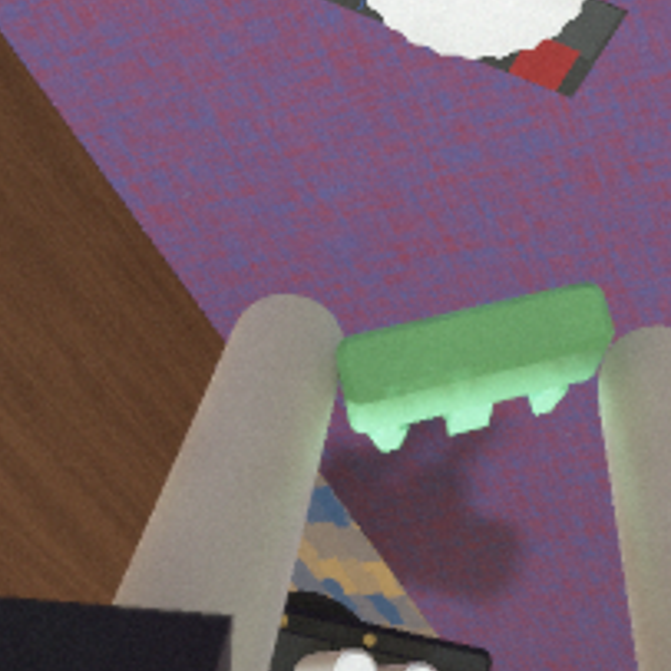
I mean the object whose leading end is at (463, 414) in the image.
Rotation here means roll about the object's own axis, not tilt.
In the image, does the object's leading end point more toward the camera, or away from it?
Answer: Away
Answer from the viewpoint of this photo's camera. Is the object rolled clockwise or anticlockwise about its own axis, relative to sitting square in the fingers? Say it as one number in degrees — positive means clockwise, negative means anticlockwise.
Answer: -18
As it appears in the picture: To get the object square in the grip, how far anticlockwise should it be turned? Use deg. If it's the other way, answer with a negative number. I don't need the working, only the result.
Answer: -18
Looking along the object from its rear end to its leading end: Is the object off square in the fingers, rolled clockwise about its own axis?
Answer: No
